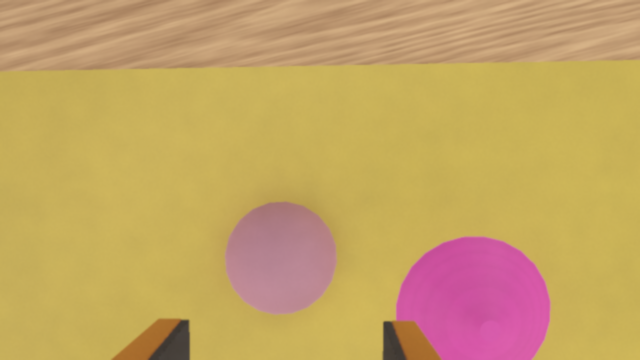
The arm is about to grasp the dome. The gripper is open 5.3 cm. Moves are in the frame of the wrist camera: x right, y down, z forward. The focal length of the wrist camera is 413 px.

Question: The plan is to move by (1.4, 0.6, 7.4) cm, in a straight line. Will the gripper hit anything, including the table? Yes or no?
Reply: Yes
